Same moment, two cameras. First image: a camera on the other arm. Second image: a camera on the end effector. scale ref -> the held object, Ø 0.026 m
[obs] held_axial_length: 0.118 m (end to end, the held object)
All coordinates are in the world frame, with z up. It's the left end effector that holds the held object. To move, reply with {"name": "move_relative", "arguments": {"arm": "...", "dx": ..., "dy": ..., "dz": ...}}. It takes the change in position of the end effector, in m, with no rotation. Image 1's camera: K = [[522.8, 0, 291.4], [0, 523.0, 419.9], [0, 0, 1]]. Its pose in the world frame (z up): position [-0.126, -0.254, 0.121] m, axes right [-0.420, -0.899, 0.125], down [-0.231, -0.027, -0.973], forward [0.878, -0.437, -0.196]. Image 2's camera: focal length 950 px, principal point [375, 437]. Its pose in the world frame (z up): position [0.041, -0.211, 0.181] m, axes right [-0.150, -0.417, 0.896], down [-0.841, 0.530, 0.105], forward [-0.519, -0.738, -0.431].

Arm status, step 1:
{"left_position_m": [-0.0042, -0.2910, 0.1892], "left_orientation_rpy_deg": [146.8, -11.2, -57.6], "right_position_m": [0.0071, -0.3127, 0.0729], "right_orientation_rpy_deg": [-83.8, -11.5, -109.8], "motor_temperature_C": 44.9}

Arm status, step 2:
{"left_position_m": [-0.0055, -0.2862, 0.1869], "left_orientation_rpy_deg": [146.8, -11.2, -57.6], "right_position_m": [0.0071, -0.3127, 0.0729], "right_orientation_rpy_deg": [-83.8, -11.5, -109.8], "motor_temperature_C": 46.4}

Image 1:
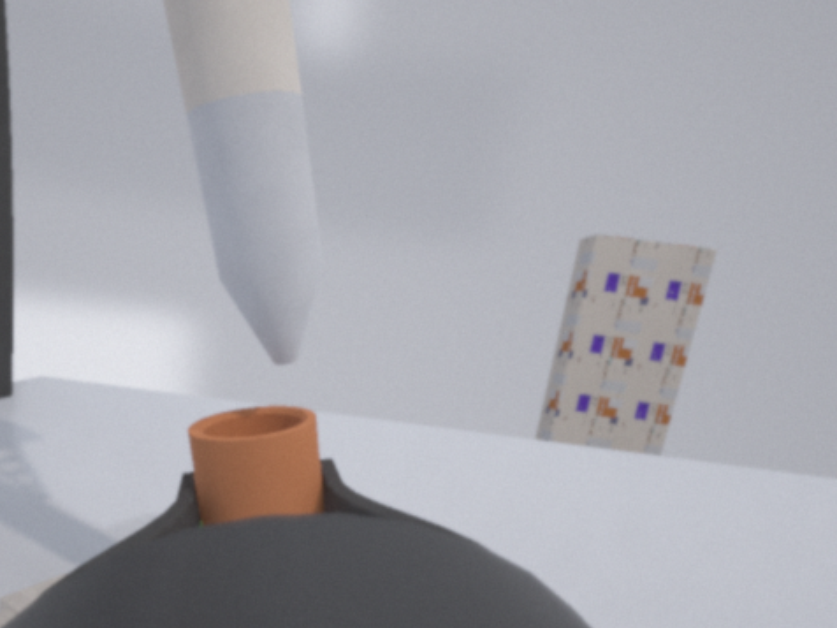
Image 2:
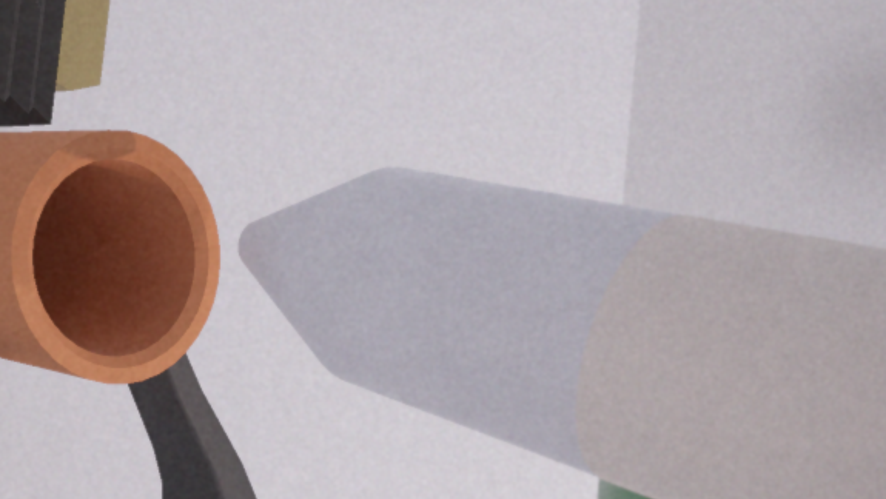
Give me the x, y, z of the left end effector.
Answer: [-0.0055, -0.2862, 0.1869]
